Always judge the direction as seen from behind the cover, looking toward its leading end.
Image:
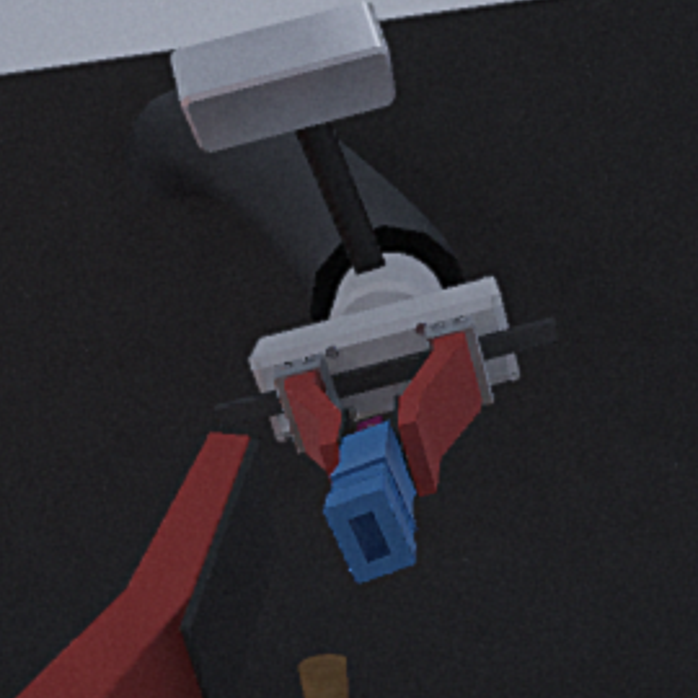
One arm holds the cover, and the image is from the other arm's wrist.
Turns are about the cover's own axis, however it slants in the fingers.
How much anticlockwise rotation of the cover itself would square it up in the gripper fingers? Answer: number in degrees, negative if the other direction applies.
+6

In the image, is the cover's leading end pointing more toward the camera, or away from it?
Toward

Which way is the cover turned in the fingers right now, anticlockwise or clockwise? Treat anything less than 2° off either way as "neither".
Clockwise
